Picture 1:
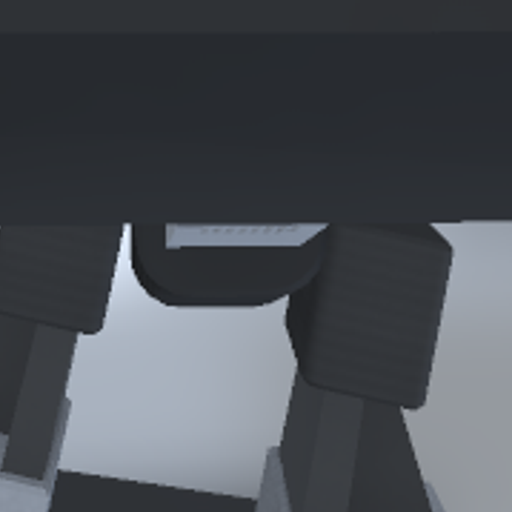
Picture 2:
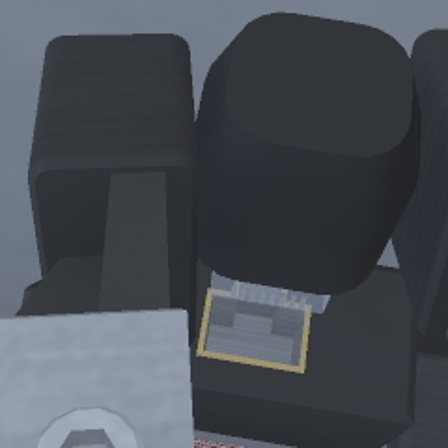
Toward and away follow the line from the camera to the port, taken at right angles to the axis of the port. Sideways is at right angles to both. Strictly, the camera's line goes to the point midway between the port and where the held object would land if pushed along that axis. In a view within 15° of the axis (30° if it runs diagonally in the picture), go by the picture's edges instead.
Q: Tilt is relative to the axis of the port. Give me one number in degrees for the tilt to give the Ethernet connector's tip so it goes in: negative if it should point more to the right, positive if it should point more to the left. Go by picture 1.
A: +2°

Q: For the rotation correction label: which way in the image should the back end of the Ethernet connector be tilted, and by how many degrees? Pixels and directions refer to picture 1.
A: Right, 2°

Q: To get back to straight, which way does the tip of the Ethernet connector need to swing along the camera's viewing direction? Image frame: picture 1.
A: Away from the camera
